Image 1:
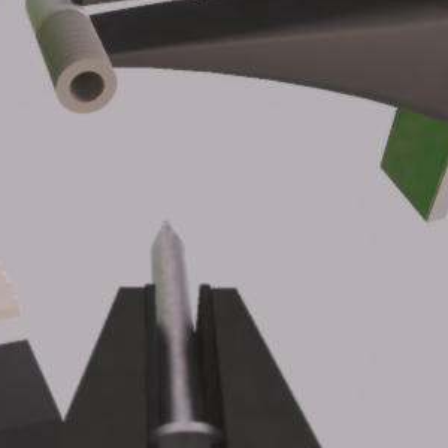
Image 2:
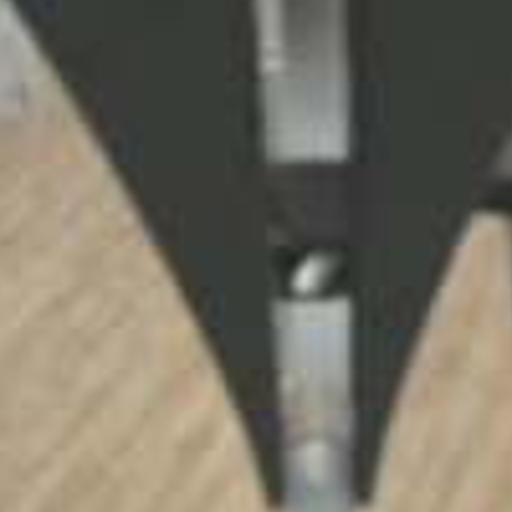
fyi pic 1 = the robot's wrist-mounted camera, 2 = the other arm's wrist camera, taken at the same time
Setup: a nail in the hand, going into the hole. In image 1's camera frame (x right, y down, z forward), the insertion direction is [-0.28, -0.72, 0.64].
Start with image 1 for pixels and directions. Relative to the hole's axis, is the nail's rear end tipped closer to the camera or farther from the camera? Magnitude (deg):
14° closer
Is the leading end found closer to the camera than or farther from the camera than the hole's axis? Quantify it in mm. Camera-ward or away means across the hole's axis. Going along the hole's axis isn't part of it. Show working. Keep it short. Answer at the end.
Image 1: leading end at (165, 222), hole at (87, 87)
Image 2: leading end at (300, 291), hole at (315, 403)
Let g be the gap along the axis, d the offset away from image 1's camera, and s the offset to the right in image 1
s ≈ 2.6 mm
In image 1 it looks 19.2 mm out along the axis: 0.58 g + 0.82 d - 0.02 s = 19.2
In image 2 it looks -1.9 mm across the axis (right is positive): -0.95 d + 0.31 s = -1.9
Solving: g = 29.2 mm, d = 2.8 mm
Answer: 2.8 mm farther
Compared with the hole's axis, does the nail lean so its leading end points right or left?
Right
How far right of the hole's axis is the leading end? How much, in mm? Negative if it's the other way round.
2.6
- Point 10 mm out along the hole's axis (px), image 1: (103, 126)
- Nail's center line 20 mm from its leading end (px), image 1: (173, 322)
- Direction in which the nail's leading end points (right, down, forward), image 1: [-0.03, -0.62, 0.79]
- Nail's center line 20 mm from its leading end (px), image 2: (319, 267)
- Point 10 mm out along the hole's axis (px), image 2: (314, 368)
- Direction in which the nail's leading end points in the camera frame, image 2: [-0.16, 0.32, -0.93]
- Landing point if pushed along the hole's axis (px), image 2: (302, 384)
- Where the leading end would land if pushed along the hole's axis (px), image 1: (109, 94)
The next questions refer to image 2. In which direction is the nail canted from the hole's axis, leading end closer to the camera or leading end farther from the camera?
Closer
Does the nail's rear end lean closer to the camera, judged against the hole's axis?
No
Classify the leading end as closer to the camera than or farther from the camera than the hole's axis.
Closer
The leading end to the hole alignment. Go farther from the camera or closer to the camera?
Farther
